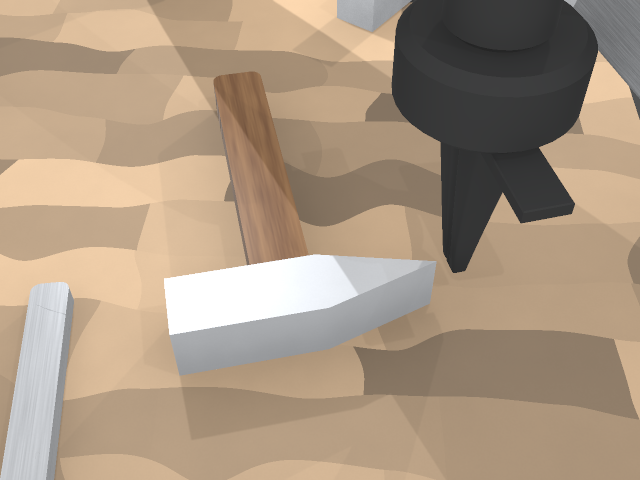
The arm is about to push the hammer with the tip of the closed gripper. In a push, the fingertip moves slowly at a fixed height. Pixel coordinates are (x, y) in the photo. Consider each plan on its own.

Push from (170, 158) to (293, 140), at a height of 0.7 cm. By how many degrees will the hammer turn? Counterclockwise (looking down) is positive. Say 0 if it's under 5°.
-20

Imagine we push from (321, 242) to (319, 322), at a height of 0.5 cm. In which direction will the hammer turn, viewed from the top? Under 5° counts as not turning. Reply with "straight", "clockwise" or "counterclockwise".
clockwise

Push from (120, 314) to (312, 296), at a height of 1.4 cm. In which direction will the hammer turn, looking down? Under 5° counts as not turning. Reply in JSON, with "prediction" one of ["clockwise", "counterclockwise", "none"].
{"prediction": "none"}

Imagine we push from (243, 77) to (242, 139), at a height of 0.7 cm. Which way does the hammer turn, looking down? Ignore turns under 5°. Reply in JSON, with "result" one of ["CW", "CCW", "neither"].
{"result": "neither"}

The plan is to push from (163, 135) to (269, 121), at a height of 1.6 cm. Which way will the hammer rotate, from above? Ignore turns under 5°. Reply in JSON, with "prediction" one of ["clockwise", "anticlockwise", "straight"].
{"prediction": "clockwise"}

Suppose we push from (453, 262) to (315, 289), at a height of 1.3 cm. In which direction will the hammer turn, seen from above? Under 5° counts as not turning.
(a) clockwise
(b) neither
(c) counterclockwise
a

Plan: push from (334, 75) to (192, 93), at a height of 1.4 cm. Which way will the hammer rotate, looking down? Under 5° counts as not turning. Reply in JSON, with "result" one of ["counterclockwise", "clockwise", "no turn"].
{"result": "counterclockwise"}

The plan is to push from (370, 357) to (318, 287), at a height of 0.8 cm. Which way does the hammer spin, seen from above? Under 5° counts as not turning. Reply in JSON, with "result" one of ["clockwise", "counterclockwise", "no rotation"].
{"result": "counterclockwise"}

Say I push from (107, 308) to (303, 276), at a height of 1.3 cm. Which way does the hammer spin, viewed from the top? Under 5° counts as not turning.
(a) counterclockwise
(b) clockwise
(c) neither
b

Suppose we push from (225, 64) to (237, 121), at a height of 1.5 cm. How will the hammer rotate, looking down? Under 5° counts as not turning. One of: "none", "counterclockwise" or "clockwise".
none
